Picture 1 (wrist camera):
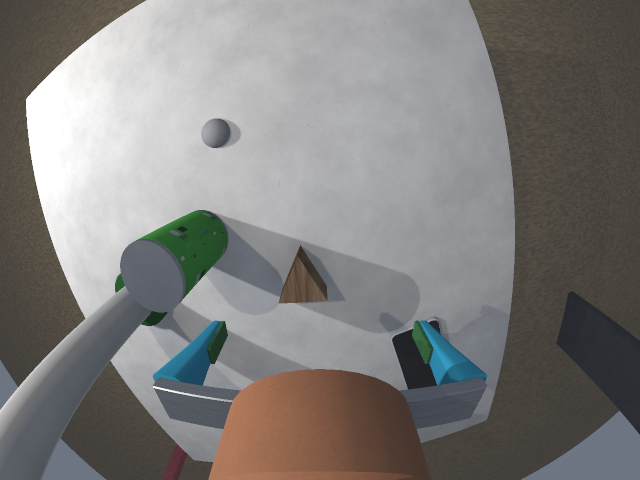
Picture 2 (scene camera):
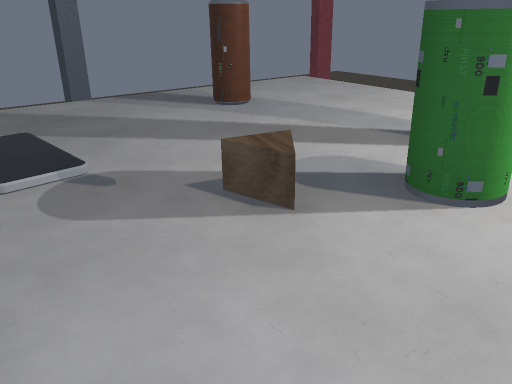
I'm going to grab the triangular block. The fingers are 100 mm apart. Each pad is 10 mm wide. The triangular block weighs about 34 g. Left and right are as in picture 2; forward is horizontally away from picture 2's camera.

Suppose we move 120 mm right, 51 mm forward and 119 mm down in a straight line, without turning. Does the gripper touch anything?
Yes
